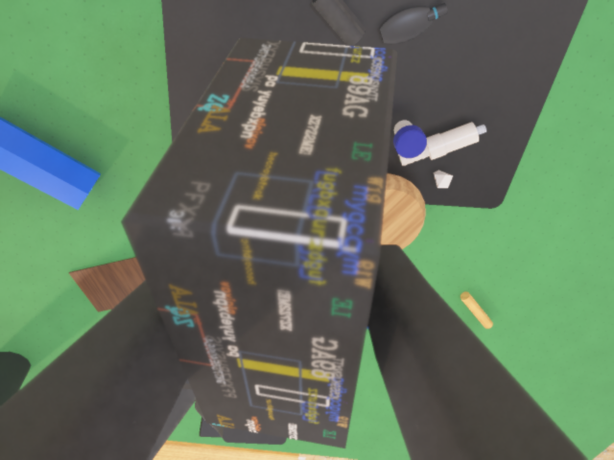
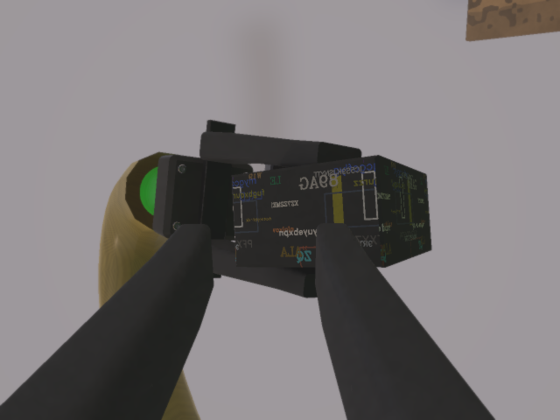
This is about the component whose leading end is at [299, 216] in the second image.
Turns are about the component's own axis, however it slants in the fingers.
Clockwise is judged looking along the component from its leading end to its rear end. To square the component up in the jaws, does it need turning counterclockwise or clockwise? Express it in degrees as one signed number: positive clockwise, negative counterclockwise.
10.0
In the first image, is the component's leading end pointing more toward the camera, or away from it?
away
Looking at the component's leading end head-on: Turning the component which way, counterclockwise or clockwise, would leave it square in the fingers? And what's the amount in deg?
10.0 degrees clockwise
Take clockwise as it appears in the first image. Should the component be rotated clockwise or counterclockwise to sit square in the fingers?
counterclockwise
